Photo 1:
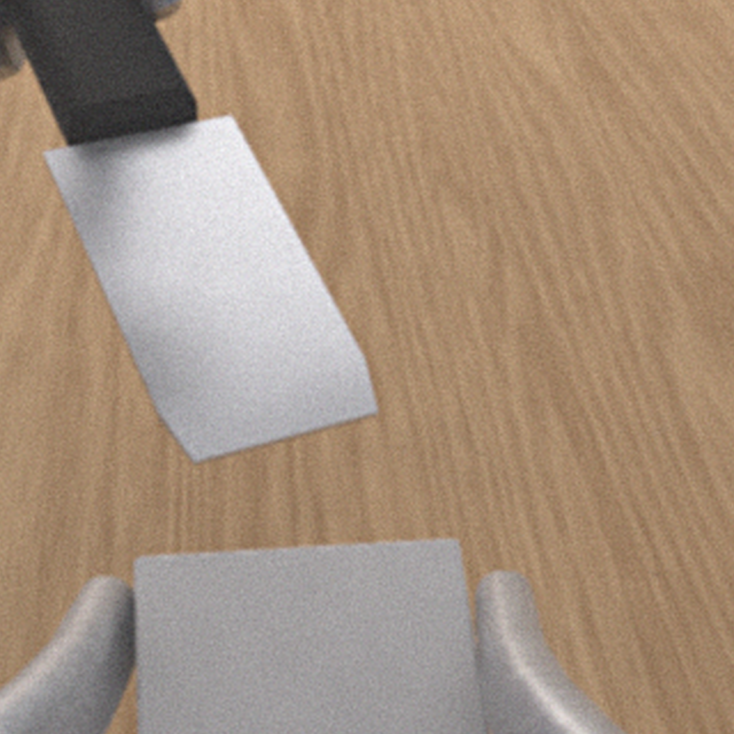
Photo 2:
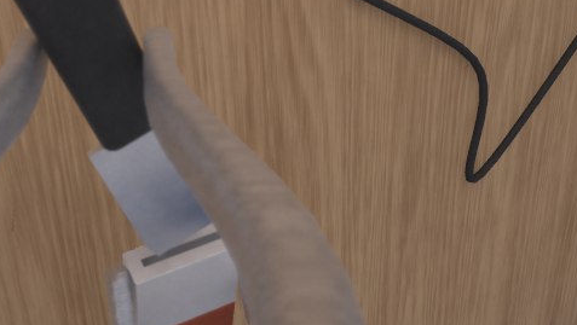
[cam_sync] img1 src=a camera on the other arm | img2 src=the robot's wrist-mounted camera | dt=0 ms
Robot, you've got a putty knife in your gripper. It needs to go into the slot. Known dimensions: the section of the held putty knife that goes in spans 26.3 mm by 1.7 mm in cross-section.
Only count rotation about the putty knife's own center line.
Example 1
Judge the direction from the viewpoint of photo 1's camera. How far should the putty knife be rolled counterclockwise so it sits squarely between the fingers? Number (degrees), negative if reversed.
26
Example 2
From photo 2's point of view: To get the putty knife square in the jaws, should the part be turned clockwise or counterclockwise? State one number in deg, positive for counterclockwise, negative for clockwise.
-26
